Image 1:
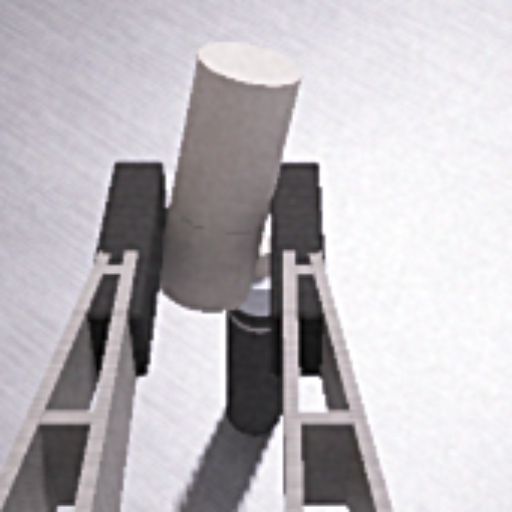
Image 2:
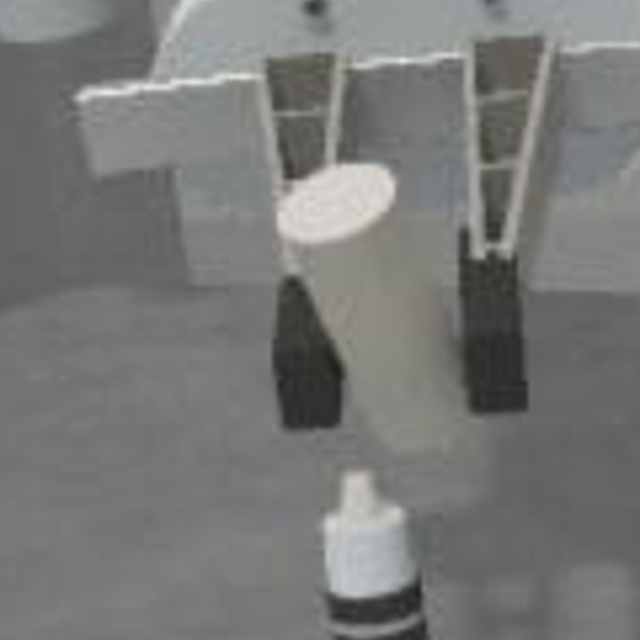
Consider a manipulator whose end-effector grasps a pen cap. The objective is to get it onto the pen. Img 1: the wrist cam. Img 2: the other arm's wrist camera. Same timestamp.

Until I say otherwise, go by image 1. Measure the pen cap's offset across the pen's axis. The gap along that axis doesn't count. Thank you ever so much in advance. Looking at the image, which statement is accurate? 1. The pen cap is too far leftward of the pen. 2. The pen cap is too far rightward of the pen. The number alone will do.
1

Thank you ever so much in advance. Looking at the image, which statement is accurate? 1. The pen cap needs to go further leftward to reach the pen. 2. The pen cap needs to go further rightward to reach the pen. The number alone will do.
2

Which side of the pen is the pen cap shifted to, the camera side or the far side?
The camera side, 11 mm.

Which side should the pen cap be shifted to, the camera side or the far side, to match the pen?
The far side, 11 mm.

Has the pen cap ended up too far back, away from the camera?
No

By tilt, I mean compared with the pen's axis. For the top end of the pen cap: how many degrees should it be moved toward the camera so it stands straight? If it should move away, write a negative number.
+28°

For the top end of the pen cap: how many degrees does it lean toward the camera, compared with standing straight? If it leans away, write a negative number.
-28°

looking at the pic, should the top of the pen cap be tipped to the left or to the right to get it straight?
left

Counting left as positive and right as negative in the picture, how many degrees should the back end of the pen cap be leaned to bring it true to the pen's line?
11°

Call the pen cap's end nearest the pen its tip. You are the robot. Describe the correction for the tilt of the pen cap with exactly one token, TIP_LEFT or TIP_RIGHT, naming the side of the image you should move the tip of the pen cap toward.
TIP_RIGHT
